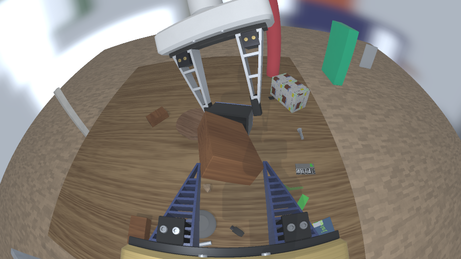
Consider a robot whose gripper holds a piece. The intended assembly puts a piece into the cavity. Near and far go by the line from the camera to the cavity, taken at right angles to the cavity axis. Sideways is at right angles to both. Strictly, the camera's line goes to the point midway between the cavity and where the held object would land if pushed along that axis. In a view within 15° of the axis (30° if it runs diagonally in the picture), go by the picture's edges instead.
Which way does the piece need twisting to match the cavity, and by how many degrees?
Counterclockwise, 28°

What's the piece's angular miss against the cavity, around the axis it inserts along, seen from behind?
28 degrees clockwise

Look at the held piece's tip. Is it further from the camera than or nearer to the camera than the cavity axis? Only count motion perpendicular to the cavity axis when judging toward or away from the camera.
Nearer

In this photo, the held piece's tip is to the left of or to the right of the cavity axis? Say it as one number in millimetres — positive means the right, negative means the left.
-5.8

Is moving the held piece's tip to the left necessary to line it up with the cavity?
No

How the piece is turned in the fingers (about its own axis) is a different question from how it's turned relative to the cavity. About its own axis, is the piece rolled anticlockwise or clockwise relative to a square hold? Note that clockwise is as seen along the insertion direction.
Clockwise
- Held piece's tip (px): (219, 126)
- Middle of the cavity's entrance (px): (227, 124)
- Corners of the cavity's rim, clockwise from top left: (208, 113), (246, 117), (245, 136), (210, 130)
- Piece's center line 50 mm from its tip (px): (229, 159)
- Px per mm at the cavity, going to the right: 0.9
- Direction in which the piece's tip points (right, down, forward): [-0.20, -0.53, 0.82]
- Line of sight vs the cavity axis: 36°
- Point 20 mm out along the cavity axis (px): (221, 134)
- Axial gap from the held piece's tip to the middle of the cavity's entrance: 15.4 mm
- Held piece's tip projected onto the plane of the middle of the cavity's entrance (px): (224, 118)
